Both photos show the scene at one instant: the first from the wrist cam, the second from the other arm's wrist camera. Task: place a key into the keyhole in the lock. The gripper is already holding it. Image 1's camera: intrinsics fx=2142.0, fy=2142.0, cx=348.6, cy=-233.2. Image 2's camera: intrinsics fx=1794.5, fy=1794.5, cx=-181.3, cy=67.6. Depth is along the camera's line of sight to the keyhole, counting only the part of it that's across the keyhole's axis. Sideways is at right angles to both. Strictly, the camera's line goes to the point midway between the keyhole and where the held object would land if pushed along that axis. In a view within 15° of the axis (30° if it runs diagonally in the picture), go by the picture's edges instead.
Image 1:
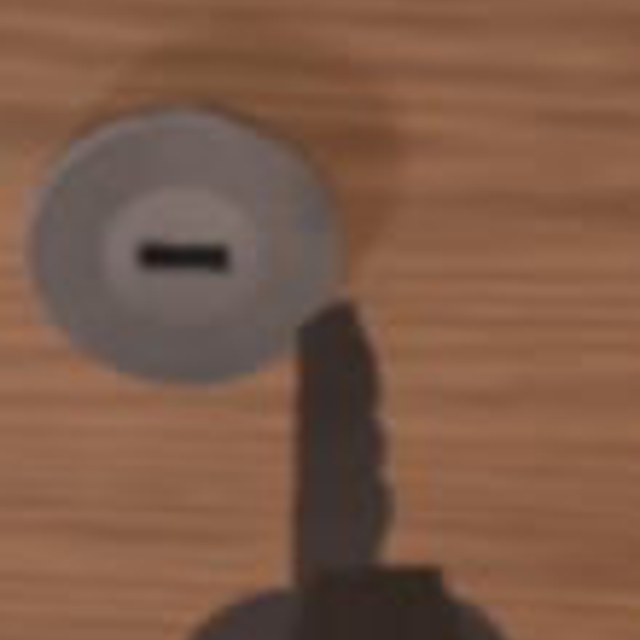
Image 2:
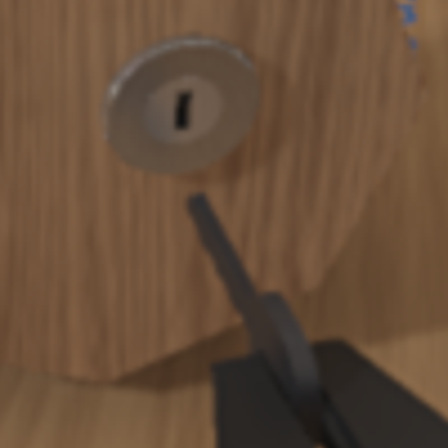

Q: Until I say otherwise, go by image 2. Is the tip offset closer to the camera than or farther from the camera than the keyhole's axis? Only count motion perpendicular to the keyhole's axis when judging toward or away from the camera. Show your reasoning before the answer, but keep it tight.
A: Image 2: tip at (192, 200), keyhole at (183, 110)
Image 1: tip at (343, 315), keyhole at (183, 256)
Let g be the gap along the axis, d the offset away from image 2's camera, and s the offset to the right in image 2
s ≈ -5.8 mm
In image 2 it looks 14.1 mm out along the axis: 0.62 g + 0.78 d + 0.01 s = 14.1
In image 1 it looks 3.3 mm out along the axis: 0.56 g - 0.41 d - 0.72 s = 3.3
Solving: g = 7.4 mm, d = 12.3 mm
So: Farther

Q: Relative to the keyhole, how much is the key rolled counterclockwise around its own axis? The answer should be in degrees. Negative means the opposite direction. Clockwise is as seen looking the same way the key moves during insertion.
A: 4

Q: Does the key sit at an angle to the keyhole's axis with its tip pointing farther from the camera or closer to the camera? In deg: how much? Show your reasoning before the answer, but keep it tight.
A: Tip at (192, 200)
50 mm back along its center line: (298, 401)
If it were straight, that would be at (298, 401)
The difference has a component of 0.0 px closer to the camera
At about 4.78 px/mm, that's 0.0 / 4.78 = 0.0 mm
Its tail end leans asin(0.0 / 50) = 0° that way
So: 0°
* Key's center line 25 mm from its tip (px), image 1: (344, 525)
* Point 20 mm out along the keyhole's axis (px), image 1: (165, 406)
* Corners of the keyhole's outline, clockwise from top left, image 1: (137, 241), (229, 245), (228, 272), (137, 268)
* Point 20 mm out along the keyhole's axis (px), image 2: (221, 178)
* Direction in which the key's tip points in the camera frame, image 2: [-0.14, -0.53, 0.84]
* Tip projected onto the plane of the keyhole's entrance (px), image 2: (179, 175)
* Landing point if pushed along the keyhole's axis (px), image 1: (343, 264)
